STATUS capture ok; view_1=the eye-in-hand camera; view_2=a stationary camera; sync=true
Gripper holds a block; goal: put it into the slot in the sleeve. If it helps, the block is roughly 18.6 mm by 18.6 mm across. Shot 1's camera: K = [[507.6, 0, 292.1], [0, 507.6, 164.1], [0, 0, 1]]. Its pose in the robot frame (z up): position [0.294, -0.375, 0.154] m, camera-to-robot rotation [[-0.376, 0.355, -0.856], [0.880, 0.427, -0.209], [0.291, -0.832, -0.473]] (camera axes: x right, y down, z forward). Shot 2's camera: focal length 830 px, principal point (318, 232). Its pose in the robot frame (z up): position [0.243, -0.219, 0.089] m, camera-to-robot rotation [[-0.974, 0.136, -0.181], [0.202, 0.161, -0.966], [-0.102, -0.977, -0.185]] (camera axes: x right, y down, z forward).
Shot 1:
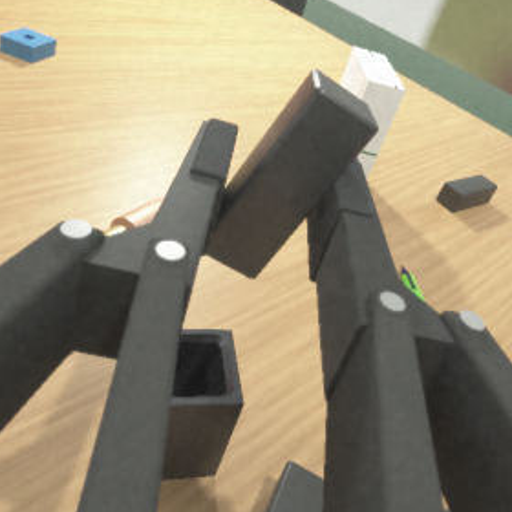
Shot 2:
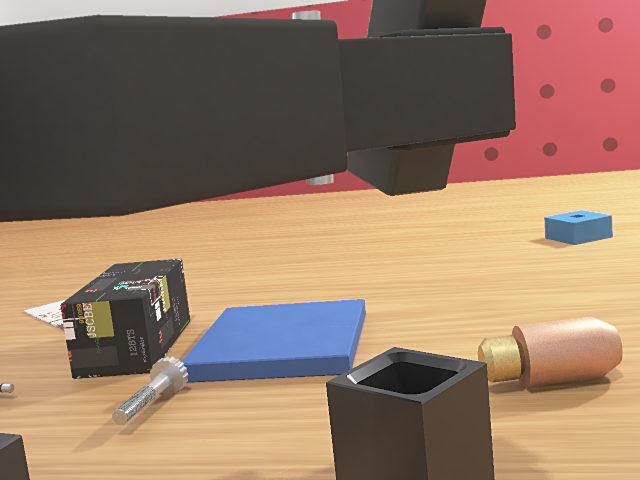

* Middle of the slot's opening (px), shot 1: (194, 364)
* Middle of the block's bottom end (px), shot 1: (228, 247)
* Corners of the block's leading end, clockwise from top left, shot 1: (206, 216), (254, 244), (252, 280), (197, 250)
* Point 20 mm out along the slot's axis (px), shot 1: (208, 321)
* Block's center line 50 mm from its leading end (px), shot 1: (336, 108)
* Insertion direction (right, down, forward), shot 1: [-0.29, 0.83, 0.47]
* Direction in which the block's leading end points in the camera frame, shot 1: [-0.58, 0.74, 0.34]
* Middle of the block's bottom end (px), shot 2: (394, 180)
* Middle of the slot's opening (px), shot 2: (406, 371)
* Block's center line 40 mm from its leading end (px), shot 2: (426, 11)
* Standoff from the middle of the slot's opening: 47.9 mm
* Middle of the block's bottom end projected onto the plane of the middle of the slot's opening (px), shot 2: (411, 368)
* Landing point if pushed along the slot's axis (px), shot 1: (194, 358)
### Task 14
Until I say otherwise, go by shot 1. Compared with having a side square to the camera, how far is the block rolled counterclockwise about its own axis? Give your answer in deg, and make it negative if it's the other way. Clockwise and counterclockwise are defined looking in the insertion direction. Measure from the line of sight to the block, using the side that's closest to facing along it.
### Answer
17
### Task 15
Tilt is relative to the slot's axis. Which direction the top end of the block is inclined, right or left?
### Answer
It is inclined to the right.
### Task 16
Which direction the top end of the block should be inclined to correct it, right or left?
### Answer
It should be inclined to the left.
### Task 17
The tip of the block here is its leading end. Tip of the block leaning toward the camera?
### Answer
Yes
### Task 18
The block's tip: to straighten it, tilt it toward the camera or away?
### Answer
Away, by 6°.
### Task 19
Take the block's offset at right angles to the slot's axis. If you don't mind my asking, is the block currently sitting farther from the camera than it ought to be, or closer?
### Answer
farther
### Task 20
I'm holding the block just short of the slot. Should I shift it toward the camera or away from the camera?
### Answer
I should shift it toward the camera.
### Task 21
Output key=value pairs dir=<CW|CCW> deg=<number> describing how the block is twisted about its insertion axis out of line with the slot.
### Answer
dir=CW deg=14
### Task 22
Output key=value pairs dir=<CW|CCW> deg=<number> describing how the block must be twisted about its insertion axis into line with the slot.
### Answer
dir=CCW deg=14
